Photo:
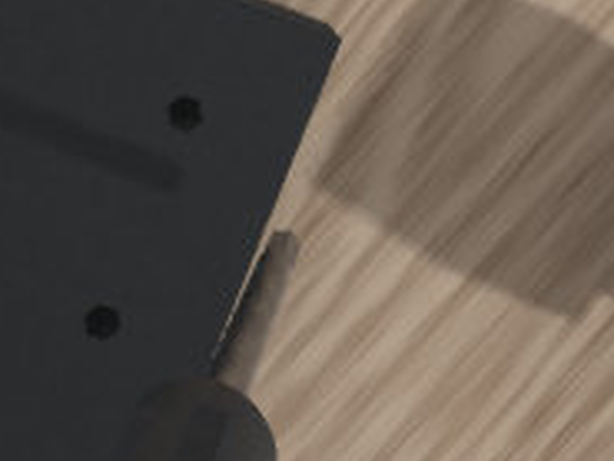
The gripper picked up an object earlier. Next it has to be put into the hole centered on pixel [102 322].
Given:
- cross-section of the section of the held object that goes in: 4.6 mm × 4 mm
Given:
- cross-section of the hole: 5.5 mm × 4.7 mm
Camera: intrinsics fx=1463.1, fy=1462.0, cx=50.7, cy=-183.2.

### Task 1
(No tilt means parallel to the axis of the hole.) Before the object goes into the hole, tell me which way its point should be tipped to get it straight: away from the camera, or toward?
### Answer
Toward
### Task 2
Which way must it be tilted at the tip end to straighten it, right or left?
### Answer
left
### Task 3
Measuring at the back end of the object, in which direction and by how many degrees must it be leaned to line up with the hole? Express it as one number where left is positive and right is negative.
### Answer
-14°
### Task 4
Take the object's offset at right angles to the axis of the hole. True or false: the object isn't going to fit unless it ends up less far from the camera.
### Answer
False
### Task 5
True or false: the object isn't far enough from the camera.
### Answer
True
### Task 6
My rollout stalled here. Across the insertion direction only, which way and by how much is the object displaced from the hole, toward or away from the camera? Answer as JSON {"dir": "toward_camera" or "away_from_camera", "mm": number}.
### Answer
{"dir": "toward_camera", "mm": 8.6}
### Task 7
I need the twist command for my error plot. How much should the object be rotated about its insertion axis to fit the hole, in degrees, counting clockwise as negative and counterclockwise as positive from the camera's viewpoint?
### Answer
-22°
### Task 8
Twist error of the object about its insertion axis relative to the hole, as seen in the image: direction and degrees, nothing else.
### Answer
counterclockwise 22°
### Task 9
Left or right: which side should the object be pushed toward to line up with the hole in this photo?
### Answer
left
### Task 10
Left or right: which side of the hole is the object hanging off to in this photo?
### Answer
right
